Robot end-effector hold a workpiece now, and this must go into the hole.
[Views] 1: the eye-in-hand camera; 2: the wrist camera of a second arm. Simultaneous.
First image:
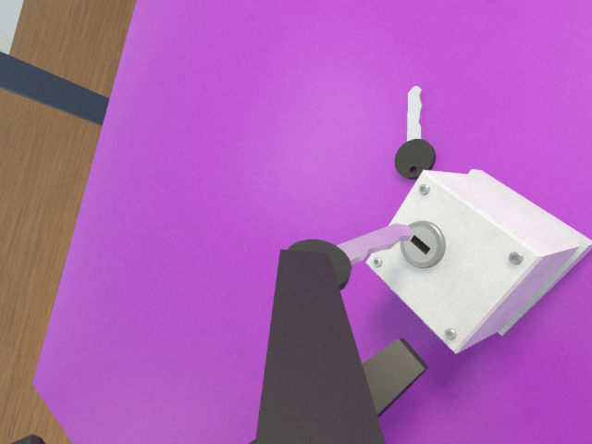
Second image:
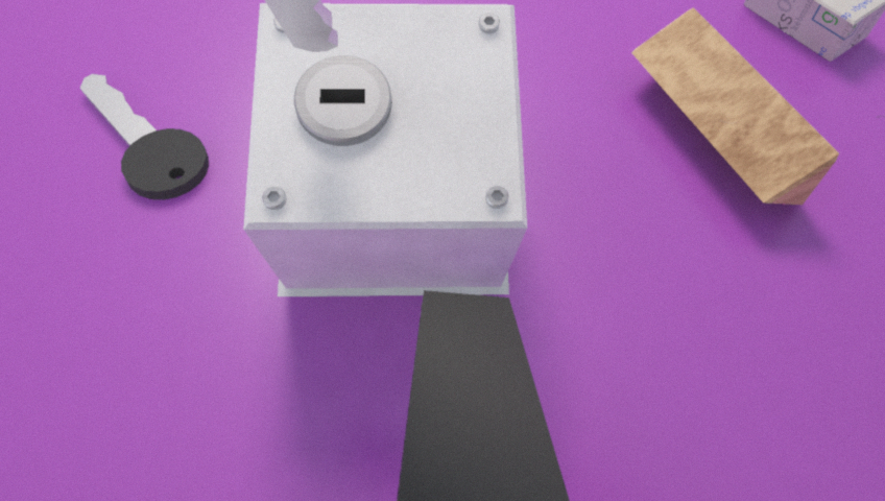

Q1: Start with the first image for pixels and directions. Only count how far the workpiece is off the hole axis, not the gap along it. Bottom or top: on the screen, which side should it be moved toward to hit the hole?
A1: bottom

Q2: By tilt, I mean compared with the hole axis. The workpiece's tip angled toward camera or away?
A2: toward

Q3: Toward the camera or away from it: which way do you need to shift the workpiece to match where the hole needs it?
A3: Away

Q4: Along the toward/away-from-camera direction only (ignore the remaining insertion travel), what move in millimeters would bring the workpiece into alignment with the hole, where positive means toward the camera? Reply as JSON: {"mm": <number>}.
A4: {"mm": -1}

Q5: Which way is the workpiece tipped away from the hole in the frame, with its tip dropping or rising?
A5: rising

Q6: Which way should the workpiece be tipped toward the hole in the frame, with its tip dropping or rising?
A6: dropping

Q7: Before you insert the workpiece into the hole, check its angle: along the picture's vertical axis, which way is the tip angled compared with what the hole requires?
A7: Up
